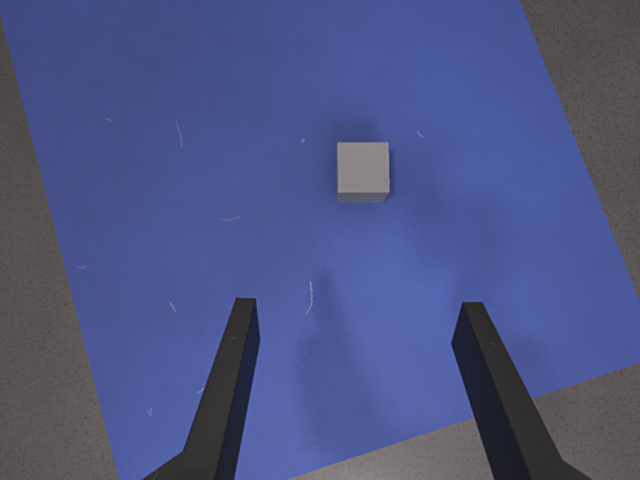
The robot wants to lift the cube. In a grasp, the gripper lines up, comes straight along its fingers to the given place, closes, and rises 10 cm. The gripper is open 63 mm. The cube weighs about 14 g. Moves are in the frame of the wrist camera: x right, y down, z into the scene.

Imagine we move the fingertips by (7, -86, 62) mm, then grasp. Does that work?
No.

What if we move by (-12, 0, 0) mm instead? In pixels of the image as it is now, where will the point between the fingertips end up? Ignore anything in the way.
(320, 322)

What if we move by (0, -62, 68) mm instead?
(344, 166)
